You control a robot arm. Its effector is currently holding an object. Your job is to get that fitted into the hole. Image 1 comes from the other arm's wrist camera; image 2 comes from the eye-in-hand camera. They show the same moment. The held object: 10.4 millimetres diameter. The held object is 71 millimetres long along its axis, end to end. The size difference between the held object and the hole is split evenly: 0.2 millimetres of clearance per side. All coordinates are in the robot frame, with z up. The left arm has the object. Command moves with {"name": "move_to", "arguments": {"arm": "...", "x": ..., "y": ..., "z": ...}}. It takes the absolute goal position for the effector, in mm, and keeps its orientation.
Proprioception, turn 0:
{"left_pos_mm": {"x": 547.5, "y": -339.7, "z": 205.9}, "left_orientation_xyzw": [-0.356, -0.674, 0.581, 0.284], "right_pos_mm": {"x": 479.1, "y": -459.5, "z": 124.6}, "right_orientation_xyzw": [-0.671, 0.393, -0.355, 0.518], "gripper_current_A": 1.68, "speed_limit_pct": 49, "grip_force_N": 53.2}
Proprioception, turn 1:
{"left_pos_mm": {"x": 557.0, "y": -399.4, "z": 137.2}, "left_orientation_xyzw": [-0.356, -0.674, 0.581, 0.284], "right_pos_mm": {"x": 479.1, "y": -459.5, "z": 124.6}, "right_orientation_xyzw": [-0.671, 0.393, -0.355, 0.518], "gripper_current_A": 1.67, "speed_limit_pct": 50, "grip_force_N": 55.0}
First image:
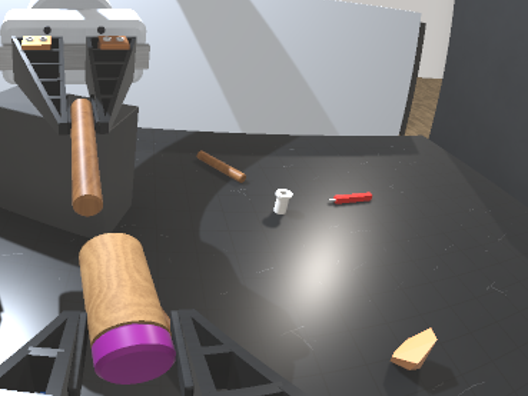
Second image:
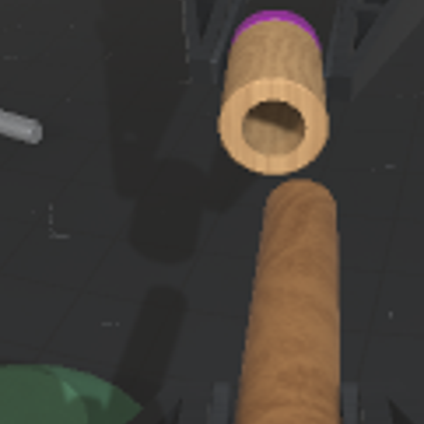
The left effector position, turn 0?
{"x": 547.5, "y": -339.7, "z": 205.9}
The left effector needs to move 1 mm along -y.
{"name": "move_to", "arguments": {"arm": "left", "x": 557.0, "y": -400.4, "z": 137.2}}
